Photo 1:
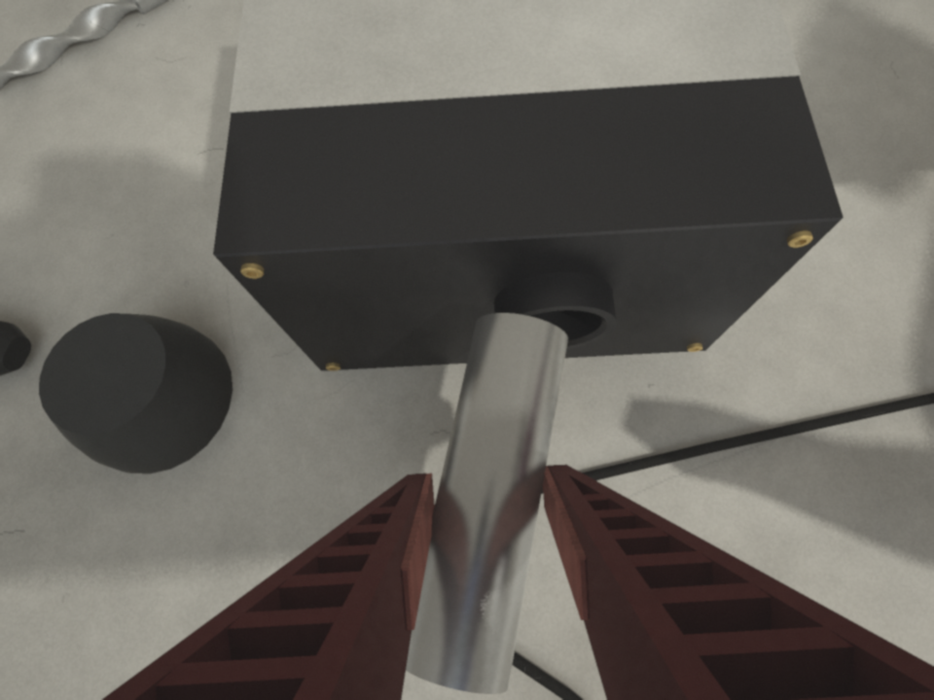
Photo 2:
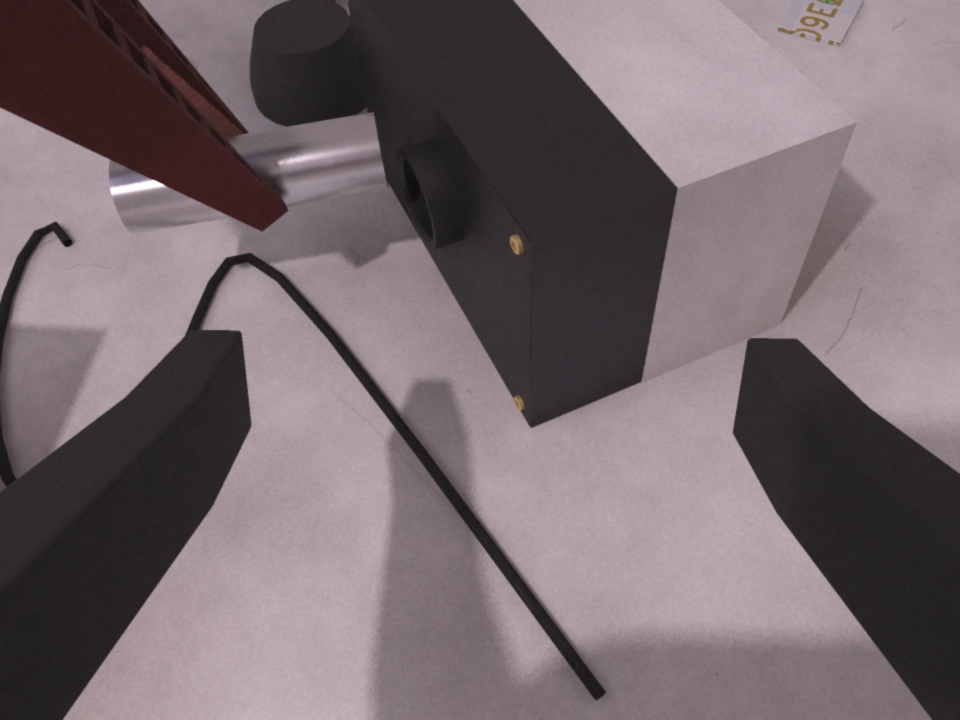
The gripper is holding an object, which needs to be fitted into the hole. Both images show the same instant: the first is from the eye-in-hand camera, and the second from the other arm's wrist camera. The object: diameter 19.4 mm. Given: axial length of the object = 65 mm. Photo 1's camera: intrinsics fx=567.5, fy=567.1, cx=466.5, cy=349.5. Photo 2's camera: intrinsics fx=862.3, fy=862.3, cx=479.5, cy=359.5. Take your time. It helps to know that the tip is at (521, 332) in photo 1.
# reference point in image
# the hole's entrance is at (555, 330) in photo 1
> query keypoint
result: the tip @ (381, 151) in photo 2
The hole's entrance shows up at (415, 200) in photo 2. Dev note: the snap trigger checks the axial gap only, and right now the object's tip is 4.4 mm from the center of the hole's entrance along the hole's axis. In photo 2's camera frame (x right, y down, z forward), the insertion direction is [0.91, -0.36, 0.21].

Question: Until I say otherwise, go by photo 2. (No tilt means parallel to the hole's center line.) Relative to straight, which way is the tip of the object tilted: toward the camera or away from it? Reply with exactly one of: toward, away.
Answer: toward
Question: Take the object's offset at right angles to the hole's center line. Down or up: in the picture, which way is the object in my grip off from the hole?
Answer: up
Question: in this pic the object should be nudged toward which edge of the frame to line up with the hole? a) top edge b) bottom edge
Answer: b
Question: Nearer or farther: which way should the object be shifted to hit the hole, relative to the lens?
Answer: Farther
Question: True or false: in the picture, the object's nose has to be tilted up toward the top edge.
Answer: True
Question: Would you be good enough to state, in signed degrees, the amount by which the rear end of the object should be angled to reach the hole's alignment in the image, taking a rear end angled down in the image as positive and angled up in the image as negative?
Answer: +9°
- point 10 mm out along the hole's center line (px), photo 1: (559, 372)
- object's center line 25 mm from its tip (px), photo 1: (497, 450)
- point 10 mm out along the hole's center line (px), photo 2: (379, 213)
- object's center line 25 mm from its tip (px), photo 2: (283, 168)
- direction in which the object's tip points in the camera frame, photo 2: [0.98, -0.18, 0.04]
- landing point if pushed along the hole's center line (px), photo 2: (397, 145)
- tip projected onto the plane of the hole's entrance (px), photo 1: (519, 313)
